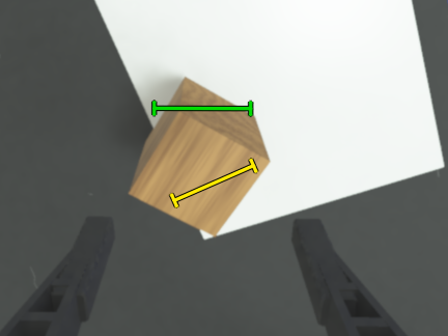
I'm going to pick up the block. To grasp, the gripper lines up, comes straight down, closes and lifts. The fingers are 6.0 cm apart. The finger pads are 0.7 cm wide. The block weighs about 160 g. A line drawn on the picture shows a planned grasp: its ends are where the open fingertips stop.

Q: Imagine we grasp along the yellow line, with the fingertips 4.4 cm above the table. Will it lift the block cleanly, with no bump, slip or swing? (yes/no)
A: no
